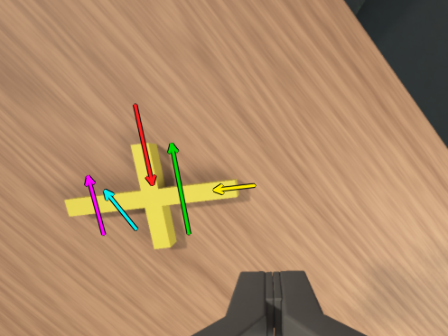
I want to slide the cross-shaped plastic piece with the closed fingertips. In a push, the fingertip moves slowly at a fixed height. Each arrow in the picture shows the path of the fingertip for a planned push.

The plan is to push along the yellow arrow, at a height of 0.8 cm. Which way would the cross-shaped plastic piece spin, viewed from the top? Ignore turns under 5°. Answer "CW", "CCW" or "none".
none
